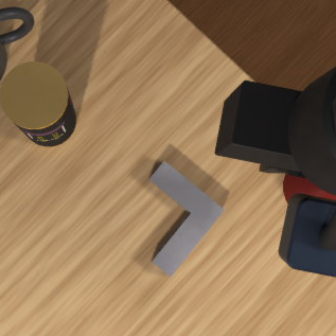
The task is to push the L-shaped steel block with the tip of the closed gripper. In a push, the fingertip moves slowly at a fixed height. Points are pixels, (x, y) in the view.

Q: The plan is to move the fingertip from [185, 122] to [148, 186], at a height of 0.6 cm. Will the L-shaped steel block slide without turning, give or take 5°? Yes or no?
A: No
